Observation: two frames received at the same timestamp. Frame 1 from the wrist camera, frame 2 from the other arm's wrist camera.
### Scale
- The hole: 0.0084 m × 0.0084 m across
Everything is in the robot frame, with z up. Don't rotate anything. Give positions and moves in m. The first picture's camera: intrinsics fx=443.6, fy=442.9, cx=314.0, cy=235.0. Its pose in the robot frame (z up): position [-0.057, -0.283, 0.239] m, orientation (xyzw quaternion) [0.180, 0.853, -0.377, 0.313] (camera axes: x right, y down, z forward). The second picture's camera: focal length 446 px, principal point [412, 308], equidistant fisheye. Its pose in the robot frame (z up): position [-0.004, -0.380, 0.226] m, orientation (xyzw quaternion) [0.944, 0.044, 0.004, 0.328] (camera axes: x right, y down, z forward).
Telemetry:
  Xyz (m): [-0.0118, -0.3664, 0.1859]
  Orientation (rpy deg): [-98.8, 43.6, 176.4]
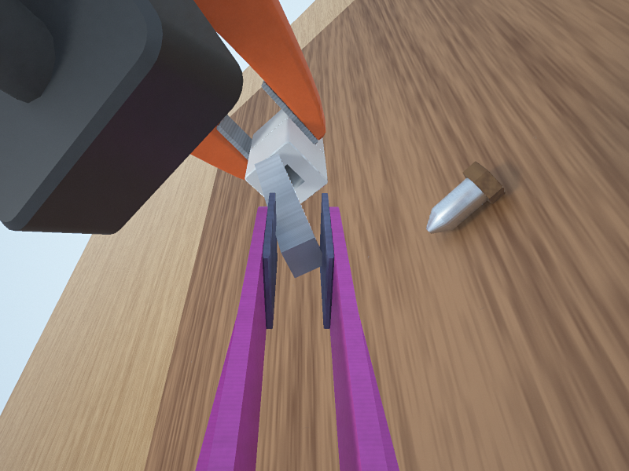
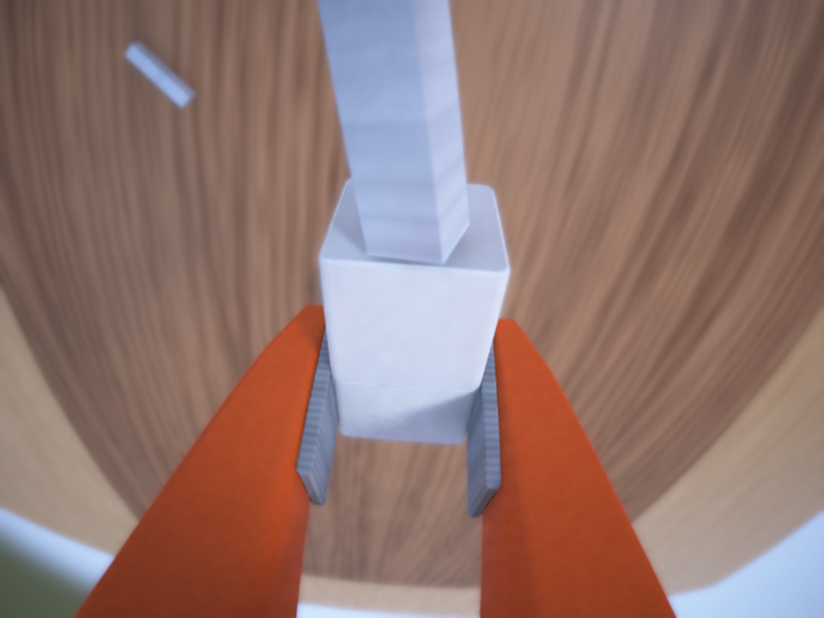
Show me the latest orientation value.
[-98.8, 43.6, 176.4]
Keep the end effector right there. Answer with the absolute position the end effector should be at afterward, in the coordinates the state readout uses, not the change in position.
[-0.0118, -0.3664, 0.1859]
